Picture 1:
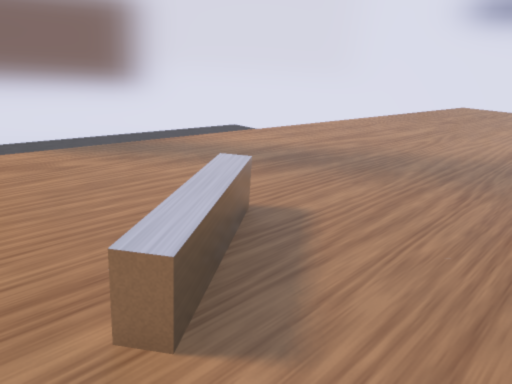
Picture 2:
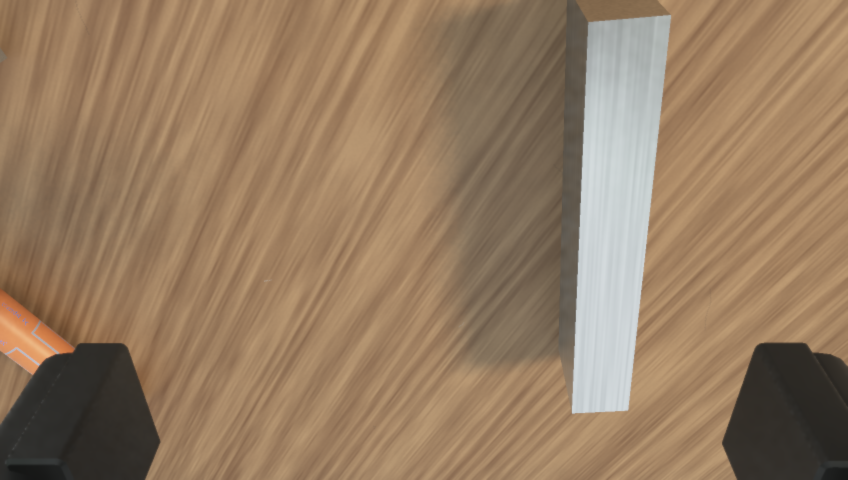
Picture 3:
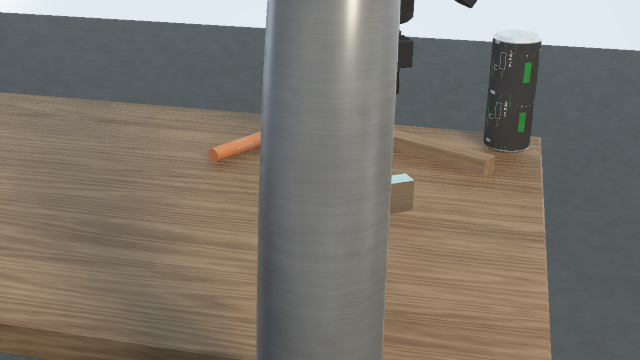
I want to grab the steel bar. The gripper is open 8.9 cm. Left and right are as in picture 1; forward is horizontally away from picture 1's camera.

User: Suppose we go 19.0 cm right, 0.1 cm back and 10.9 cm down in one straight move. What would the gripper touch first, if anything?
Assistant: Nothing
